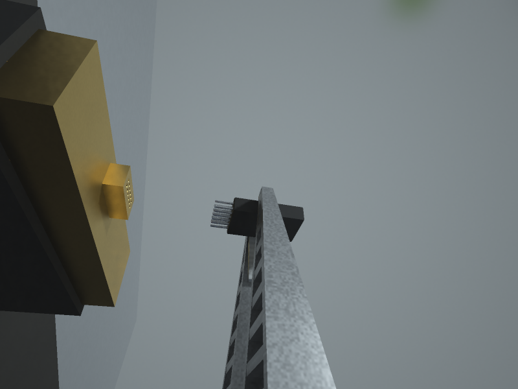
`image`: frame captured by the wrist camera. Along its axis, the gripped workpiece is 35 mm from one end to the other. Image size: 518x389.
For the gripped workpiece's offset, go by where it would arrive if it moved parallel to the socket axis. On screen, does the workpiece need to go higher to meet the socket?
Yes
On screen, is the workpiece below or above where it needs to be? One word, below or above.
below
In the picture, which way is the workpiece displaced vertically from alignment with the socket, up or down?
Down
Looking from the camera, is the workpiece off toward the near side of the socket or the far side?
Near side
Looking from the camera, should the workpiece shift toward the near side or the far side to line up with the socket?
Far side
